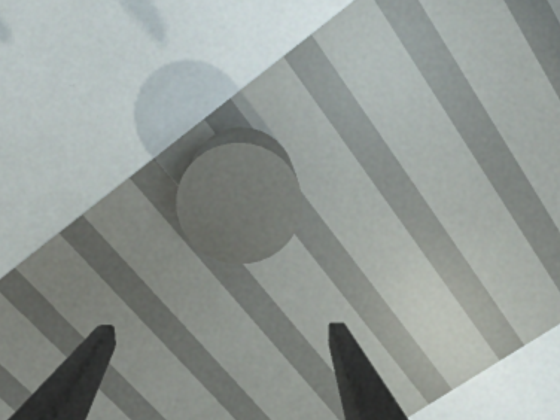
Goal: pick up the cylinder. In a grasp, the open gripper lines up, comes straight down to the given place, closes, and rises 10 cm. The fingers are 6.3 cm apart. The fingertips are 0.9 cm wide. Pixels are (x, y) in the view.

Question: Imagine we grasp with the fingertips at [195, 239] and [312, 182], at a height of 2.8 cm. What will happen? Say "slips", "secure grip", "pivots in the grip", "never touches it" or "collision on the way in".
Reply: secure grip
